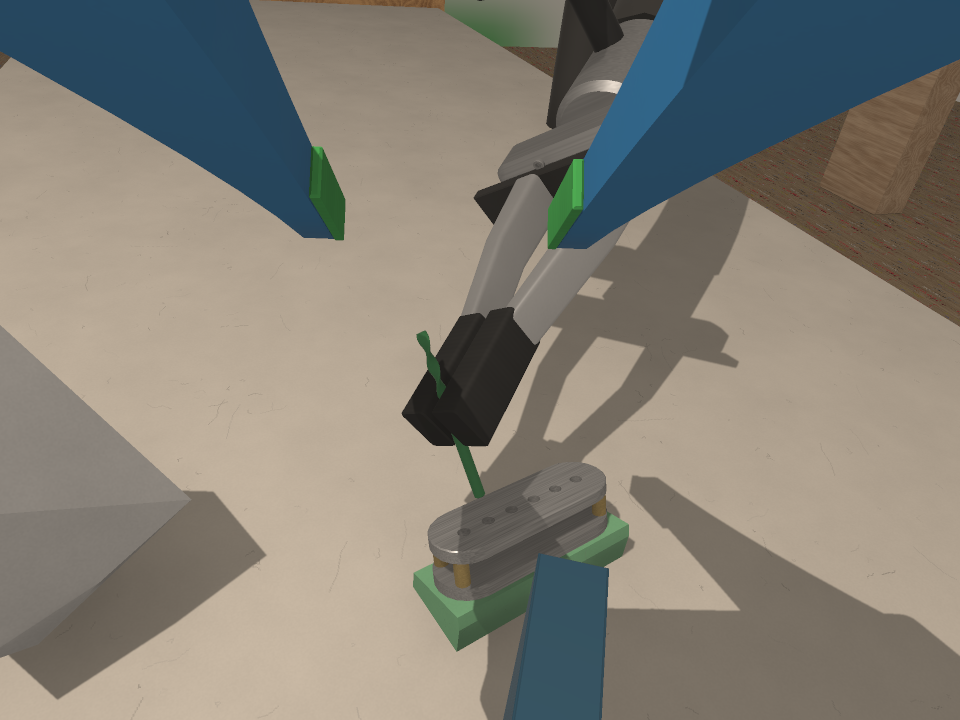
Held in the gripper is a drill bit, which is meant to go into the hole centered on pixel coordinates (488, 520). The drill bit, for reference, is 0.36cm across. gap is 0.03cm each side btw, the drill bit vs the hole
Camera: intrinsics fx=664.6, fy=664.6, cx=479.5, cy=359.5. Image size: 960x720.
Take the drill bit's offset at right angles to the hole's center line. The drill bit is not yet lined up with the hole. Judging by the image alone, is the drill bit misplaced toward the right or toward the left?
Toward the left

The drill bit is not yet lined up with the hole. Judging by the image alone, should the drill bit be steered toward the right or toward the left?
Toward the right

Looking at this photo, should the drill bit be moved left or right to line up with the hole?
It should be moved right.

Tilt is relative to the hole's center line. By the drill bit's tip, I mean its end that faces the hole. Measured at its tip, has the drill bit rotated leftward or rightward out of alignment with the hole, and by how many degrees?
Rightward, 13.0°

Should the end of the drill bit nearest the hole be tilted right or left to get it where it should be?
left

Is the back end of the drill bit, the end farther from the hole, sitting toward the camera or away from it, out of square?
Away from it

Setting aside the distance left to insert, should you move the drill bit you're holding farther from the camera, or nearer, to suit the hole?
Farther

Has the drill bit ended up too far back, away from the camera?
No

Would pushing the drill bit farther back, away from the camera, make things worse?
No
